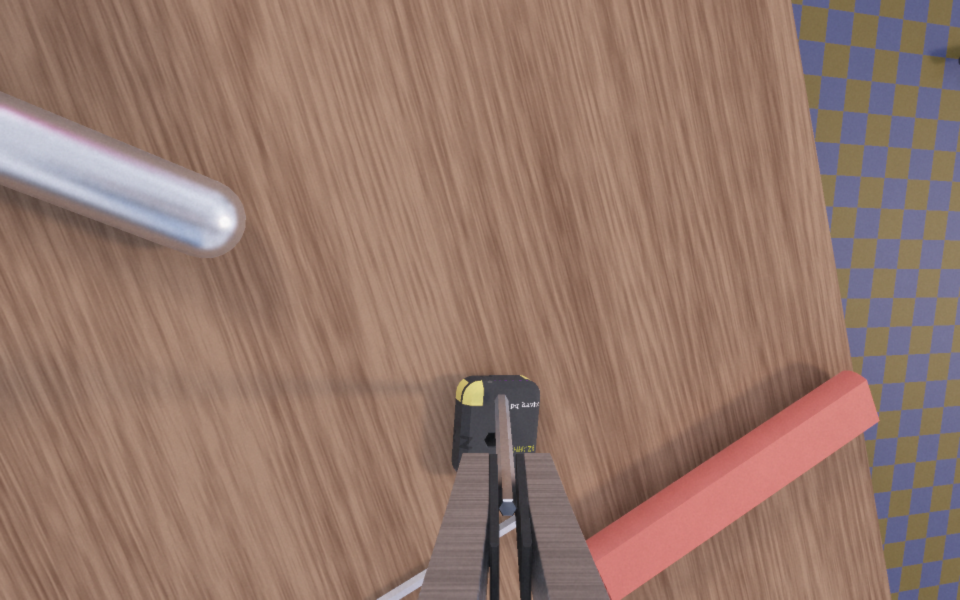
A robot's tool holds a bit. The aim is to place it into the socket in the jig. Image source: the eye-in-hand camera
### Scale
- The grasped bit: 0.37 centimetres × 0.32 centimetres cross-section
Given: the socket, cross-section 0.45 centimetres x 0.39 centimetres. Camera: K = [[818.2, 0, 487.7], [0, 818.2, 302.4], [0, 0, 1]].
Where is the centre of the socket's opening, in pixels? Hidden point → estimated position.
(492, 440)

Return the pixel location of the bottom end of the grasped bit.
(501, 400)

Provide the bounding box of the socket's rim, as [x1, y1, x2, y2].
[485, 433, 499, 447]

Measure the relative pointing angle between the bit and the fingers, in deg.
7°

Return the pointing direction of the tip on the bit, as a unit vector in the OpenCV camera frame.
[0.00, -0.16, 0.99]

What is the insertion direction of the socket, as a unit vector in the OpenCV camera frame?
[-0.34, -0.16, 0.93]

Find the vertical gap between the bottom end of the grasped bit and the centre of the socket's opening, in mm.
2.3 mm

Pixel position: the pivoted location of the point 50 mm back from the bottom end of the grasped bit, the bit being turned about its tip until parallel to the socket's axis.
(586, 463)

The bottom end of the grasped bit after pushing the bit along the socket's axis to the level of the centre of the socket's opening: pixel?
(498, 397)

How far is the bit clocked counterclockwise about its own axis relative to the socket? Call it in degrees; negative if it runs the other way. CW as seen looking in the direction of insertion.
4

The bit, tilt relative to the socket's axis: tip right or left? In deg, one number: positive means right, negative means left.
20

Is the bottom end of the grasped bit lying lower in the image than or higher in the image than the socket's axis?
Higher

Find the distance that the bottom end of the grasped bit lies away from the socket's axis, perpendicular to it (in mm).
11.9 mm

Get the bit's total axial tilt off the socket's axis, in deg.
20°
